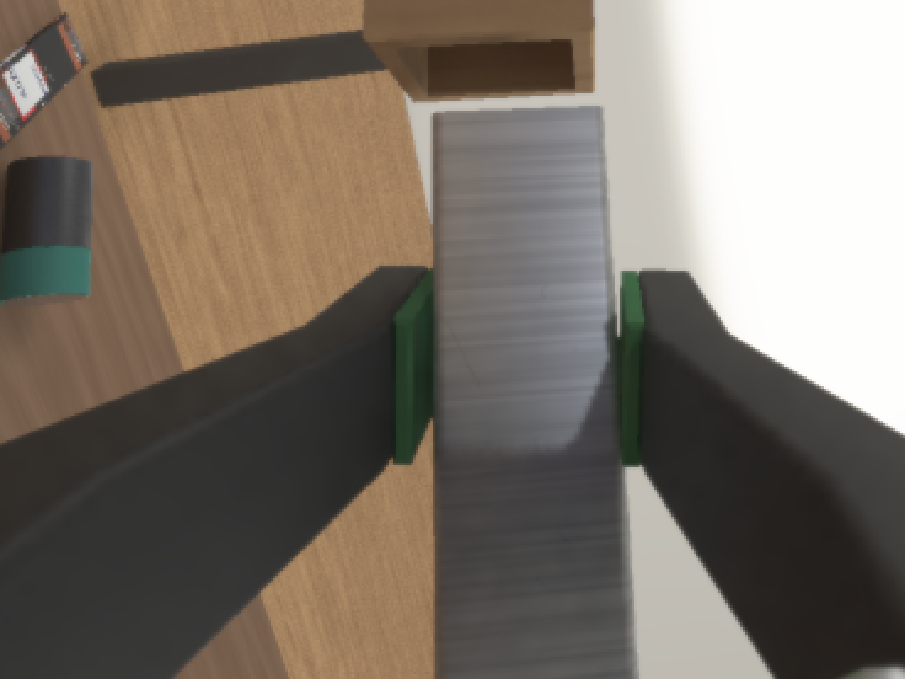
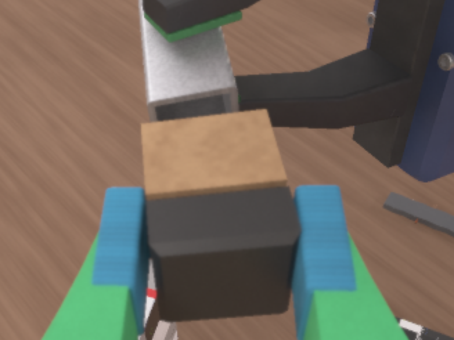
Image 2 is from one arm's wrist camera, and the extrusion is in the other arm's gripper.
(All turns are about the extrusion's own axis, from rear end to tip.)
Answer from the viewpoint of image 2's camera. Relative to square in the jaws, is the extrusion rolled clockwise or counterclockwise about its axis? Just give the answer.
Counterclockwise
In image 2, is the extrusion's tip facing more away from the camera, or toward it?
Toward
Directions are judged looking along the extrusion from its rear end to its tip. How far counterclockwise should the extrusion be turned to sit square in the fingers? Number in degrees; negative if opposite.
4.1
